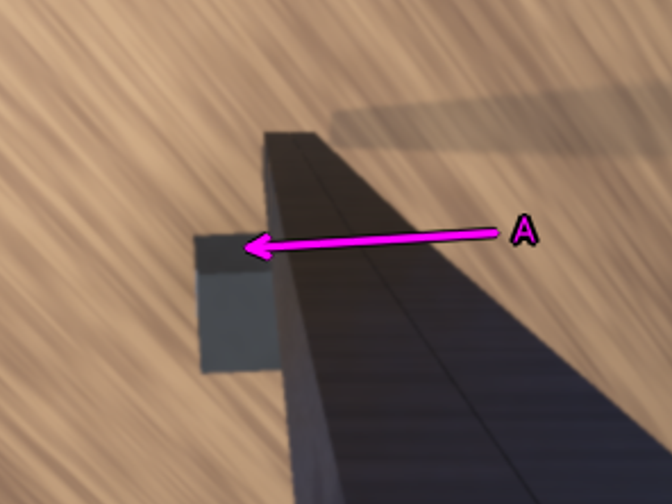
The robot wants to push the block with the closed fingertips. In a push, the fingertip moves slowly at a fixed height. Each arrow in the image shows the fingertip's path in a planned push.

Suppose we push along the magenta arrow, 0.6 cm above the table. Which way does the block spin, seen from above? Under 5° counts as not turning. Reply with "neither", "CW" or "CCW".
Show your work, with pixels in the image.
The push goes from (494, 232) to (249, 247).
In the image, it goes mostly left.
The center of mass is at (245, 300). Projected to the push's height, it's at (244, 293).
The push's line passes above the center of mass.
Pushing left, above the center of mass, turns it counterclockwise.
Answer: CCW
